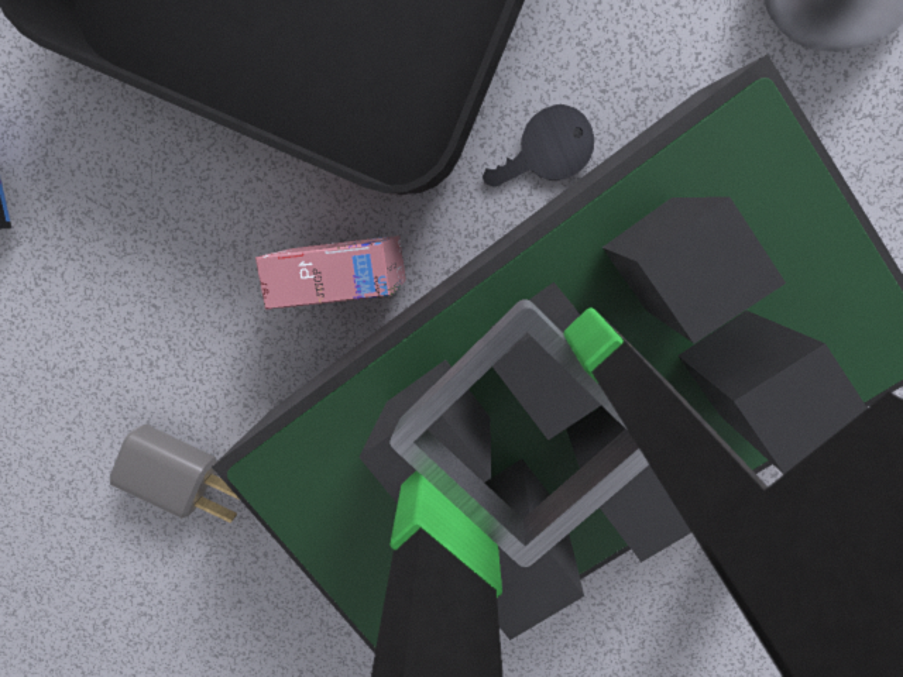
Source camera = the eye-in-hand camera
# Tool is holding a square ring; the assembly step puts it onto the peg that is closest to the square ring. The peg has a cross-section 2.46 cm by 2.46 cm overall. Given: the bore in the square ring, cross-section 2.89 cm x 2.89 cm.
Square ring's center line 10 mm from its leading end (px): x=526, y=443
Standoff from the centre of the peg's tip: 32 mm
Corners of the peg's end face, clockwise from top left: x=490, y=364, x=573, y=306, x=630, y=385, x=548, y=440
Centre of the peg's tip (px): x=560, y=375
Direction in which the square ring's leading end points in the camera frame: [0.07, -0.21, 0.97]
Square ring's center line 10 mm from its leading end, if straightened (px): x=526, y=444
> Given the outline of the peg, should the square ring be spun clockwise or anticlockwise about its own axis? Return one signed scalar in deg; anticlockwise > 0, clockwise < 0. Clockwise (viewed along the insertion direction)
-9
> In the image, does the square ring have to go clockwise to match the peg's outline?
Yes.
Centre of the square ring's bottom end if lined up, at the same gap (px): x=580, y=421
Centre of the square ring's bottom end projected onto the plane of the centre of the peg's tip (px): x=516, y=377
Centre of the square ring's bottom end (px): x=523, y=423
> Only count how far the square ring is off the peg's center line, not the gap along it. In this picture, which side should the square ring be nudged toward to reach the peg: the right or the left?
It should be nudged toward the right.
